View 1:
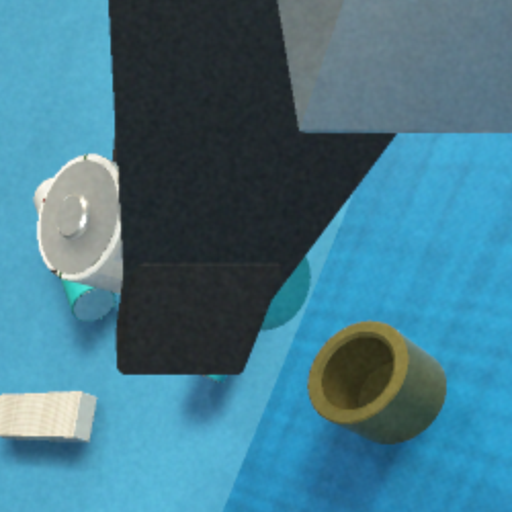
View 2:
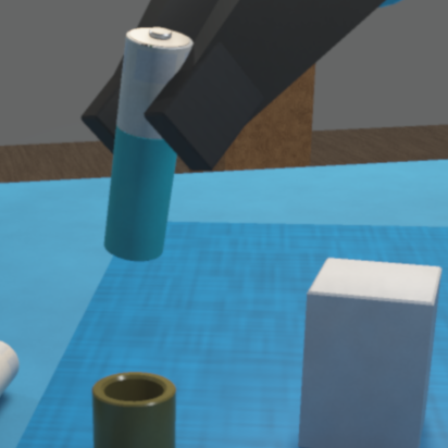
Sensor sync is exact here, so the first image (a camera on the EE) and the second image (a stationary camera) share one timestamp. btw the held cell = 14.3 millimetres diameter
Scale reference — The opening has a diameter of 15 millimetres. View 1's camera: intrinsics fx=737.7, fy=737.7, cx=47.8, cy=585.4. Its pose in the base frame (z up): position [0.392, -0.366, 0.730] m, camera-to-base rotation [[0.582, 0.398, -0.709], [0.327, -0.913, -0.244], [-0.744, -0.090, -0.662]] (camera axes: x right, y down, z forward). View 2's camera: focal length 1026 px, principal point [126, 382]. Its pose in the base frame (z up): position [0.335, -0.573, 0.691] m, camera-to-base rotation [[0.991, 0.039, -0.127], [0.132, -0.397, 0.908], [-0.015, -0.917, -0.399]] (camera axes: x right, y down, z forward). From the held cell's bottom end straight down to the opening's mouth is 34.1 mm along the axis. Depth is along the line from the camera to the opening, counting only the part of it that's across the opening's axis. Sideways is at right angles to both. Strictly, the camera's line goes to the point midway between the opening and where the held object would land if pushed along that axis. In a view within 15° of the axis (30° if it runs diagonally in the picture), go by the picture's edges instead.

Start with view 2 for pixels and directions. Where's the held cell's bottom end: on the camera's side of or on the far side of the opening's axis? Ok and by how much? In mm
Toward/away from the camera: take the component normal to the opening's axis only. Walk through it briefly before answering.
View 2: tip at [133, 248], opening at [133, 387]
View 1: tip at [271, 286], opening at [354, 372]
Let g be the gap along the axis, d the offset away from view 2's camera, and s the offset to the right in view 2
s ≈ 0.3 mm
In view 2 it looks 33.3 mm out along the axis: 0.92 g + 0.4 d = 33.3
In view 1 it looks -4.8 mm across the axis (down is positive): -0.92 d - 0.38 s = -4.8
Solving: g = 34.0 mm, d = 5.1 mm
So: 5.1 mm to the far side
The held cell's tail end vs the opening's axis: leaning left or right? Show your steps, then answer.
Tip at [133, 248]
50 mm back along its center line: [159, 37]
If it were straight, that would be at [130, 28]
The difference has a component of 28.6 px right
At about 4.63 px/mm, that's 28.6 / 4.63 = 6.2 mm
Its tail end leans asin(6.2 / 50) = 7° that way, so its tip points left
So: right
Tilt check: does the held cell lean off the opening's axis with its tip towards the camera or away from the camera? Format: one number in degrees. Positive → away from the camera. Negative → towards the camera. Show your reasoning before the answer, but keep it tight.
If it were straight, the held cell would be seen about 74° from end-on
It's seen about 64° from end-on
Its tail end leans 74 - 64 = 10° towards the camera, so its tip points away from the camera
So: 10
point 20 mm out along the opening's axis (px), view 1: [303, 341]
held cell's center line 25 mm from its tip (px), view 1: [190, 258]
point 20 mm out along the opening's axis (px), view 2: [132, 311]
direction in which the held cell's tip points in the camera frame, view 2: [-0.11, 0.82, 0.55]
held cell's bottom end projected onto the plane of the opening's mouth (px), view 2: [135, 379]
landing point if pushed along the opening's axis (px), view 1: [363, 347]
